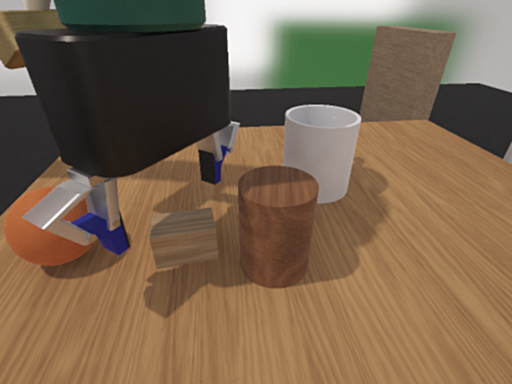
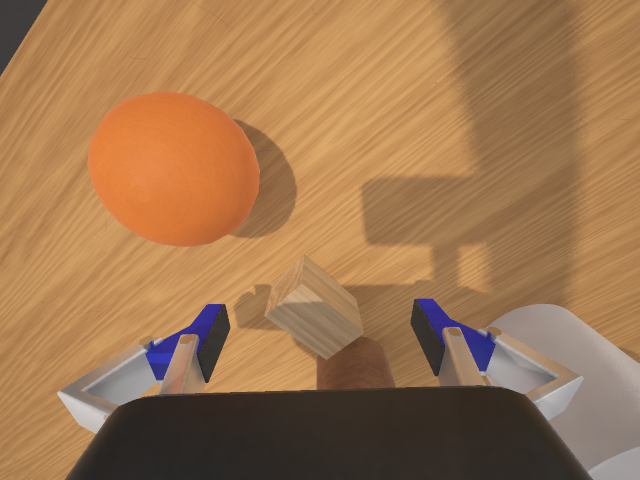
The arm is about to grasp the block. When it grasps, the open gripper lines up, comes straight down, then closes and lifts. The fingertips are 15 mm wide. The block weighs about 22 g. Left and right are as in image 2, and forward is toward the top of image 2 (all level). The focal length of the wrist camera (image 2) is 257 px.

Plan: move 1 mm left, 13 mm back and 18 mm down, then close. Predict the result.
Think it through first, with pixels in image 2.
Open fingertips: (239, 312) and (395, 308)
Their height above the table: 17 mm
Way in: clear.
The fingers overlap it by 12 mm from their tips.
Width at the pads: 39 mm
Once gripped, the pads press on it head-on.
Weight: about 22 g
Center of mass: (315, 306), 2 mm horizontally from the middle of where it's gripped
The pads can hold that.
Answer: It's held firmly, and lifts cleanly.

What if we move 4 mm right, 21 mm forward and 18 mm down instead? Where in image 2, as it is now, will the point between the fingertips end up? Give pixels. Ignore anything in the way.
(328, 258)

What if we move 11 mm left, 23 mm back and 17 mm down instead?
(300, 325)

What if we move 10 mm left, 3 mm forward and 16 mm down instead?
(300, 287)

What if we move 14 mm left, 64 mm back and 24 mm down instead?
(298, 363)

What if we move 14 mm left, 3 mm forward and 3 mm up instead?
(290, 312)

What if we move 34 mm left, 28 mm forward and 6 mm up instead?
(236, 270)
